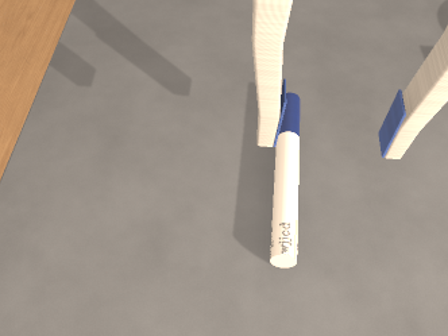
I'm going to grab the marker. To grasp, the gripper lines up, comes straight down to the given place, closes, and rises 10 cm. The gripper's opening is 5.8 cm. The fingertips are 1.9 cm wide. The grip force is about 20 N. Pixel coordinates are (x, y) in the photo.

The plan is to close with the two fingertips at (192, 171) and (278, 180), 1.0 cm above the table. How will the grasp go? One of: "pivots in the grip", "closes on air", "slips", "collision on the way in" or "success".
collision on the way in
